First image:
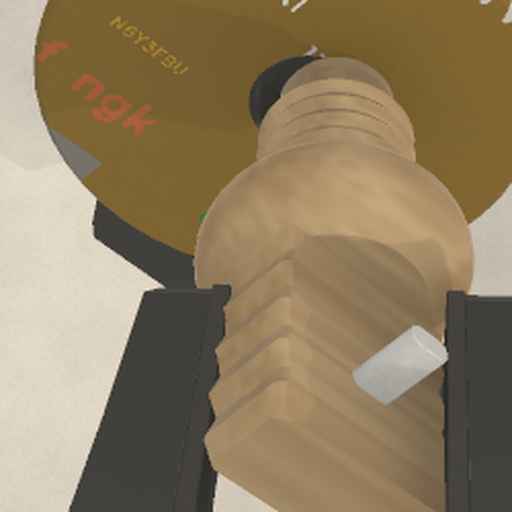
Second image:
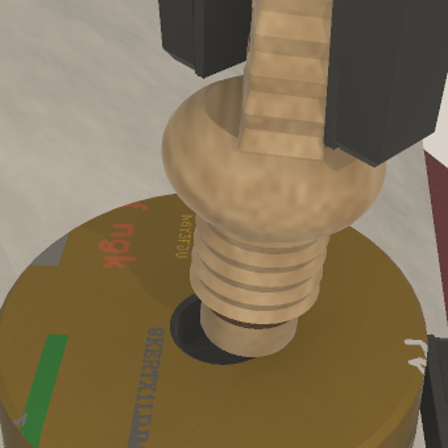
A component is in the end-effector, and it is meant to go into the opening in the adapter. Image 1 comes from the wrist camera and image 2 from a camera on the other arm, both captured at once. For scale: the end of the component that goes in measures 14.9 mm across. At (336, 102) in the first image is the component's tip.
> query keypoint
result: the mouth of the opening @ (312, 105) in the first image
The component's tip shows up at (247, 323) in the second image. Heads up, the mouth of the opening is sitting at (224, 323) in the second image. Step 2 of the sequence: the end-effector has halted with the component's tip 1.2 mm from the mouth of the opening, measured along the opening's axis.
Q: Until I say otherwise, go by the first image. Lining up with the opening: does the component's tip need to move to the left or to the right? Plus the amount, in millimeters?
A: 3.1 mm left

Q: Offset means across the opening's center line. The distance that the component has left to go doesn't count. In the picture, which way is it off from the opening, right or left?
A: right

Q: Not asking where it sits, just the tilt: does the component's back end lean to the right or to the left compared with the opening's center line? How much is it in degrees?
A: 3° right

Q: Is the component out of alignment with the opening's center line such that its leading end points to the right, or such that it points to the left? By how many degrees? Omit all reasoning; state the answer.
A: 3° left

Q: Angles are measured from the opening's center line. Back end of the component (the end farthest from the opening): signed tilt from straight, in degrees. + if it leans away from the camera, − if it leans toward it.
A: -5°

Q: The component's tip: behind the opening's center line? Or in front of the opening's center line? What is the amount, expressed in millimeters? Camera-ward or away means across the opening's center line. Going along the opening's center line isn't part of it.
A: 2.1 mm in front
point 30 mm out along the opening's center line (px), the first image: (292, 279)
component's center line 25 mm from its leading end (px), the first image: (335, 229)
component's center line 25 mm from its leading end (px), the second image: (268, 187)
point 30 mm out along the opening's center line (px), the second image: (225, 161)
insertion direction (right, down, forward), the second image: [-0.03, 0.89, 0.46]
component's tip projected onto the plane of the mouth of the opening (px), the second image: (247, 329)
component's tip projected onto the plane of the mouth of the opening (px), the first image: (337, 95)

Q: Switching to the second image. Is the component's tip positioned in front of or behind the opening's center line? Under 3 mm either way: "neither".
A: neither

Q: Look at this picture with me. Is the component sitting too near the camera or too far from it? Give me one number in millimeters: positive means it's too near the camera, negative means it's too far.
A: +1.2 mm
